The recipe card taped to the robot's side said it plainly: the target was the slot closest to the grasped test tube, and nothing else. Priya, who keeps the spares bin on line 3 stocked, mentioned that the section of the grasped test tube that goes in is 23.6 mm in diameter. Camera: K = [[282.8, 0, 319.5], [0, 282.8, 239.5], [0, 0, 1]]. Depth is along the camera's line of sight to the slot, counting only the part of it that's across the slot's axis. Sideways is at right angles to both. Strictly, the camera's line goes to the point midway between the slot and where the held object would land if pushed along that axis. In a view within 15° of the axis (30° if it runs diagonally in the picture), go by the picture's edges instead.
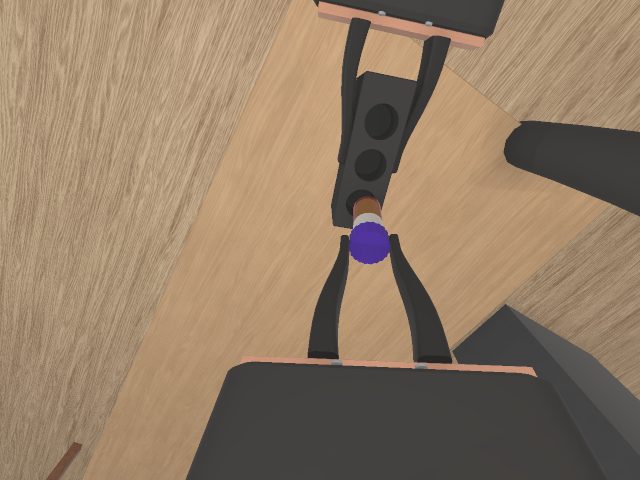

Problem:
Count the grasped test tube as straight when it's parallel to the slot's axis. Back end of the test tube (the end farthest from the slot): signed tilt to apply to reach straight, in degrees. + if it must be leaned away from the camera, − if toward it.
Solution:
-6°
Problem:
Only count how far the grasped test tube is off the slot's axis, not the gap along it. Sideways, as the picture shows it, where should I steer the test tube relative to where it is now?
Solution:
Further left
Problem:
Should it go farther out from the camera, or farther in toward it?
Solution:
Farther in toward the camera, 4.6 mm.
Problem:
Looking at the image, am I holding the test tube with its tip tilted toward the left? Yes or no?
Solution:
No
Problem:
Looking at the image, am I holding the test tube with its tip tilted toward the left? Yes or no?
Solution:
No
